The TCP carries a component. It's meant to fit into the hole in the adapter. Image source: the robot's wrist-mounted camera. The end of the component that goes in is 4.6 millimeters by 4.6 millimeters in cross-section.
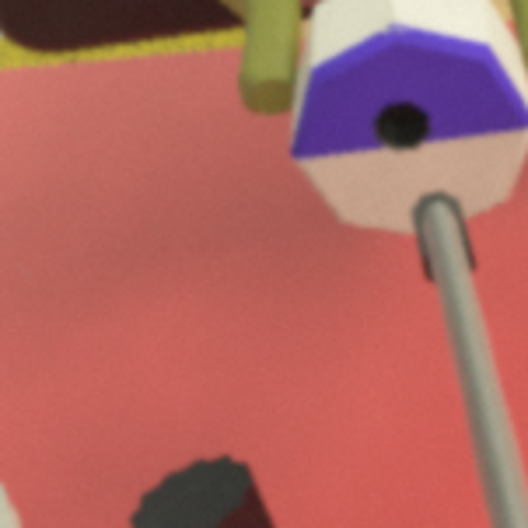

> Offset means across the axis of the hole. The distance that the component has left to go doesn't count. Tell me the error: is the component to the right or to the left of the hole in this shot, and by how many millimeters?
To the right, 2.7 millimeters
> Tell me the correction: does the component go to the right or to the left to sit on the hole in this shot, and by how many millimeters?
To the left, 2.7 millimeters
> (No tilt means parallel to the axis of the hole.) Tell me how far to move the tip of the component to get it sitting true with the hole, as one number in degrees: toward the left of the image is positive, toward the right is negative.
-5°
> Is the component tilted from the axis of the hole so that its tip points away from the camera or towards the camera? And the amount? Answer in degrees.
away, 2°
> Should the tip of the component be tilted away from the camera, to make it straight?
No
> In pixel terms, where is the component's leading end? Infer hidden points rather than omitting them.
(436, 211)
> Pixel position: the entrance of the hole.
(402, 126)
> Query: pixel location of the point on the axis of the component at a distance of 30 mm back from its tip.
(493, 445)
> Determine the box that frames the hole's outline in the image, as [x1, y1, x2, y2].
[375, 103, 428, 149]
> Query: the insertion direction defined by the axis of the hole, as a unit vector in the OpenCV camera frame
[-0.02, -0.42, 0.91]
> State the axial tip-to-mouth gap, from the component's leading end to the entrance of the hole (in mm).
15.4 mm
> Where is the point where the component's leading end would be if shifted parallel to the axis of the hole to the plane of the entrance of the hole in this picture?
(428, 123)
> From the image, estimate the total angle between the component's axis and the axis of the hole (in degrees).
5°
